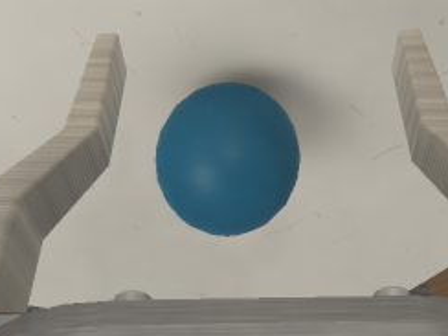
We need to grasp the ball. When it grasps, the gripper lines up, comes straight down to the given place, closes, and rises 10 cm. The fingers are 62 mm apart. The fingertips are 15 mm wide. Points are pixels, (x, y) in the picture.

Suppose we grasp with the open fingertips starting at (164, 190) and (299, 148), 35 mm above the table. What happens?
It's held firmly, and lifts cleanly.
